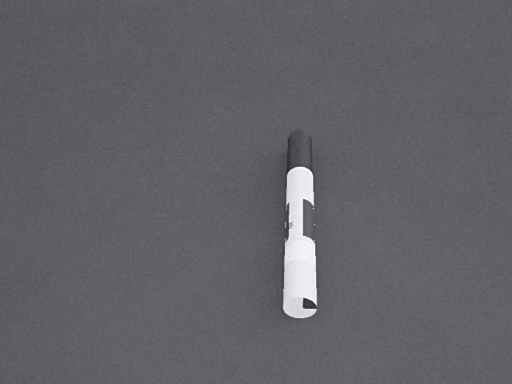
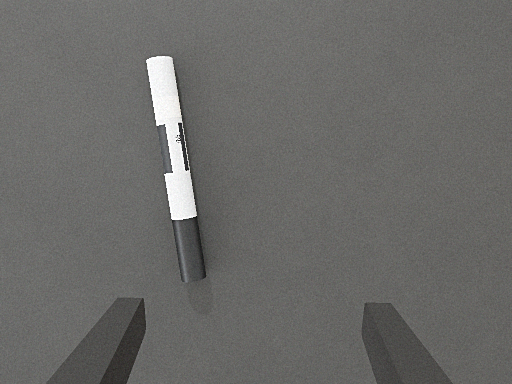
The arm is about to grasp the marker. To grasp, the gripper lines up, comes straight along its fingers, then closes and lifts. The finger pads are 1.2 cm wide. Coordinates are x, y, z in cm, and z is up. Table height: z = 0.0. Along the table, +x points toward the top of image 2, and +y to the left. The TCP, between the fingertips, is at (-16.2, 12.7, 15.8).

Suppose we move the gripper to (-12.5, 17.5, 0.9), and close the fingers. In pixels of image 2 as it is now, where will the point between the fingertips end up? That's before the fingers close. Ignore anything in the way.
(179, 171)

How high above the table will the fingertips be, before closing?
0.9 cm

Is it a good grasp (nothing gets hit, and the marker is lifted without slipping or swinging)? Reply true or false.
true

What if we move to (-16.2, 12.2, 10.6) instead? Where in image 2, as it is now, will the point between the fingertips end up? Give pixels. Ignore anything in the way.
(267, 268)

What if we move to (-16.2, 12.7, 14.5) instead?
(254, 300)

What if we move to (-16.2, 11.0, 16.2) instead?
(313, 320)

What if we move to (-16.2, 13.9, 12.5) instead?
(220, 279)

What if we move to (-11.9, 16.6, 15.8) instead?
(111, 164)

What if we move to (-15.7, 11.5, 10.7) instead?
(284, 256)
